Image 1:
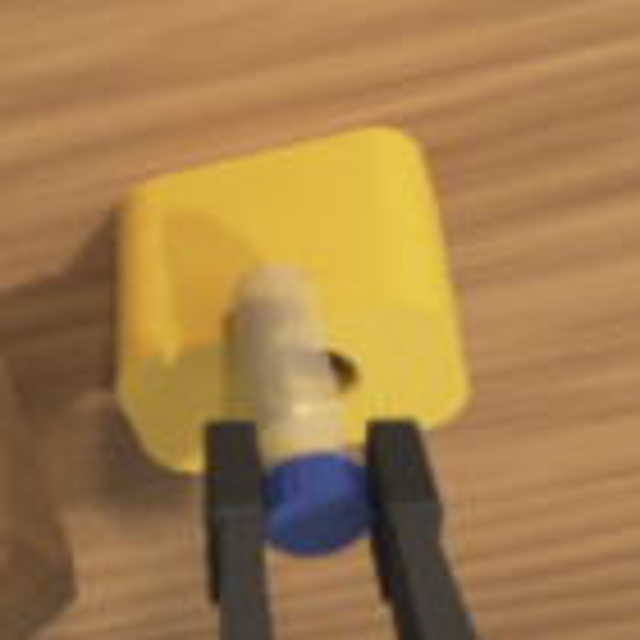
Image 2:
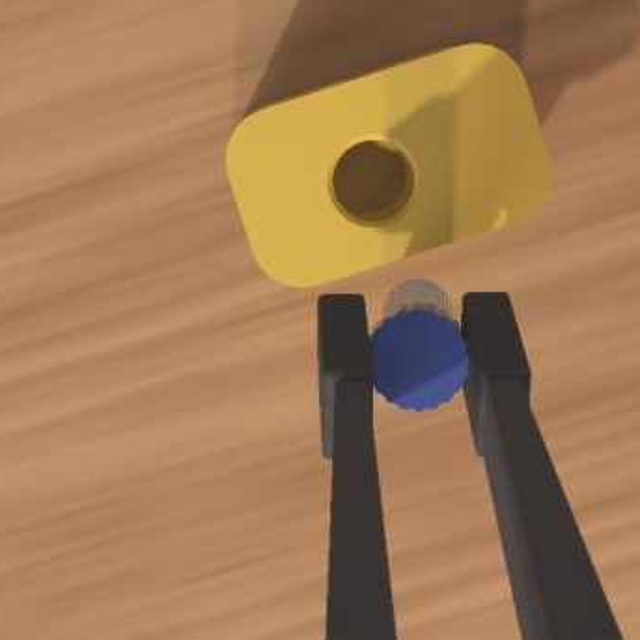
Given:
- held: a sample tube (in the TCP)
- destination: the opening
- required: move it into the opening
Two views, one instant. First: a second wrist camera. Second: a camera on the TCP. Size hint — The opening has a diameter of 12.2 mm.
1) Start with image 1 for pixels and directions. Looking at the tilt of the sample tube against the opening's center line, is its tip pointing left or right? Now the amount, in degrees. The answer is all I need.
5 degrees left

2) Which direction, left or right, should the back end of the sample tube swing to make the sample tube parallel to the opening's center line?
left

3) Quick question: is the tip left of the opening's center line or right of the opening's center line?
left

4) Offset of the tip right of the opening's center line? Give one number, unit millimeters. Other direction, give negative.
-4

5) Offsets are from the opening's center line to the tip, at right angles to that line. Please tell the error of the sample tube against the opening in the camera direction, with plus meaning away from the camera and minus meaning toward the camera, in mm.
-20 mm

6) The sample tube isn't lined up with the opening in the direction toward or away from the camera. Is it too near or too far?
Too near

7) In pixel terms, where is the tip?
(269,288)

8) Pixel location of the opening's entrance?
(310,382)

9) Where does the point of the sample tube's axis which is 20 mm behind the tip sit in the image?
(294,410)

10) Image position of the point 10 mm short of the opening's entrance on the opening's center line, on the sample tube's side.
(315,440)

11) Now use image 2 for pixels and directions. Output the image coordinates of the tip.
(417,312)

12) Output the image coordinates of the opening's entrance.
(373,181)

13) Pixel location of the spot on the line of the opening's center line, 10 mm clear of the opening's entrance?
(378,186)

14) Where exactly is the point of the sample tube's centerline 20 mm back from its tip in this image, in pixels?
(417,336)

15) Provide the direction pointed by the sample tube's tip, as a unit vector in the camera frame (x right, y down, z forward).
[0.09, -0.08, 0.99]

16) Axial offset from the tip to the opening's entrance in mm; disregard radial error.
1 mm

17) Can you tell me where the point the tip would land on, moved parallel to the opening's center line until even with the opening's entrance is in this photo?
(416,311)

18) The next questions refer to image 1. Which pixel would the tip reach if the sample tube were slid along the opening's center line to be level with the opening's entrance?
(269,284)
